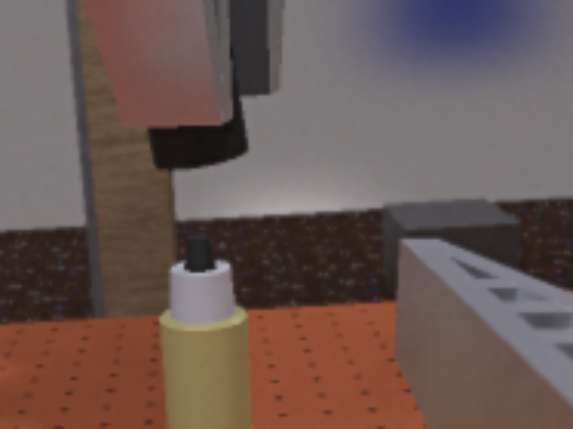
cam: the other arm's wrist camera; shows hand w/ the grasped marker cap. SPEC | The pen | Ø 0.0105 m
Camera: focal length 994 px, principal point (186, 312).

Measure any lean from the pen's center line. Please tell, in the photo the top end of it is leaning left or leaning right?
left
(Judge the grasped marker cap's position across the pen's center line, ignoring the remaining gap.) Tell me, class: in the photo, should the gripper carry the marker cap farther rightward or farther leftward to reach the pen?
It should carry it farther leftward.
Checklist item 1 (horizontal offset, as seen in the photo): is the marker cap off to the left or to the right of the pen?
Right
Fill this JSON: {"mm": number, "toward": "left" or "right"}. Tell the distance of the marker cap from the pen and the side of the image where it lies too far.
{"mm": 1.2, "toward": "right"}
